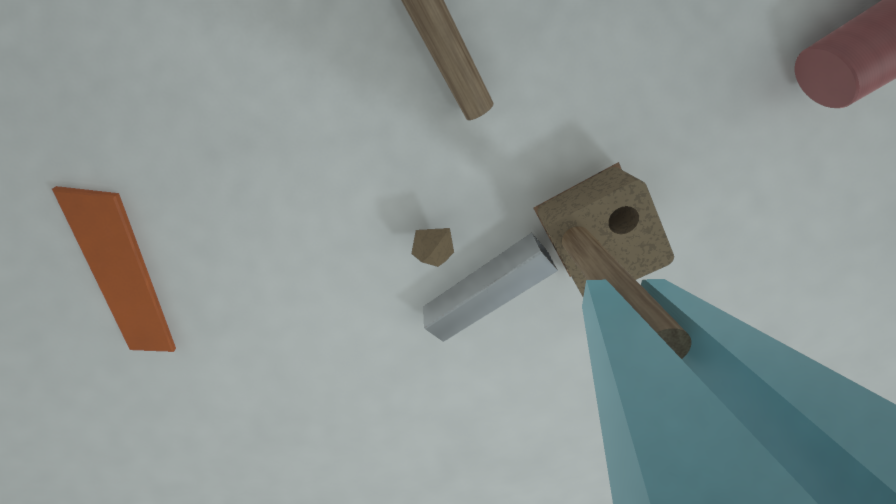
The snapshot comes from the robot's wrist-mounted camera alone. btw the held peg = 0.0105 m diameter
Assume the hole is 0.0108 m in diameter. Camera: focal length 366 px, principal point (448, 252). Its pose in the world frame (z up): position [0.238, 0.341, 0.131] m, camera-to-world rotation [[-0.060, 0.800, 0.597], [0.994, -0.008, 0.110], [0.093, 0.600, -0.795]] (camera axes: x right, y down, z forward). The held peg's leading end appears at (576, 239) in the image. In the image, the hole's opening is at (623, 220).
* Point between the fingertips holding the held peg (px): (620, 290)
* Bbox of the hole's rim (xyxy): [608, 206, 639, 234]
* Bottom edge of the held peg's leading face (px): (574, 252)
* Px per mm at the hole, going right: 2.8
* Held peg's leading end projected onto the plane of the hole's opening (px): (575, 238)
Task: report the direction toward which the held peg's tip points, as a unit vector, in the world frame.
[0.21, 0.10, -0.97]
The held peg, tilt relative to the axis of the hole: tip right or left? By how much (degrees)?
Left, 2.6°
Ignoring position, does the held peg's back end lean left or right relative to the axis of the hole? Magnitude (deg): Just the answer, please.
Right, 2.6°
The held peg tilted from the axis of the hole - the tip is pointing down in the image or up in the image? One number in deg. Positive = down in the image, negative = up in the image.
-0.1
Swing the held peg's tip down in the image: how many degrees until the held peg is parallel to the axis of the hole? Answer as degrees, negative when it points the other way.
0.1
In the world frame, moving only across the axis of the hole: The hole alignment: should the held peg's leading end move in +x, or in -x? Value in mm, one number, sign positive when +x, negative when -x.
-8
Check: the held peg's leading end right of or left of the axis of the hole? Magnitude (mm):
Left, 16 mm
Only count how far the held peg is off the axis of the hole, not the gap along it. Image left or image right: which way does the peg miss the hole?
Image left
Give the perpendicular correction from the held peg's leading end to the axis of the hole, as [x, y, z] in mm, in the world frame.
[-8.3, 15.8, 0.5]
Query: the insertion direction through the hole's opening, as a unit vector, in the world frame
[0.20, 0.14, -0.97]
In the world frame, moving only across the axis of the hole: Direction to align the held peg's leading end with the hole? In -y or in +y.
+y
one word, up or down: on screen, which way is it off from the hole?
down
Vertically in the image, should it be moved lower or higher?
Higher
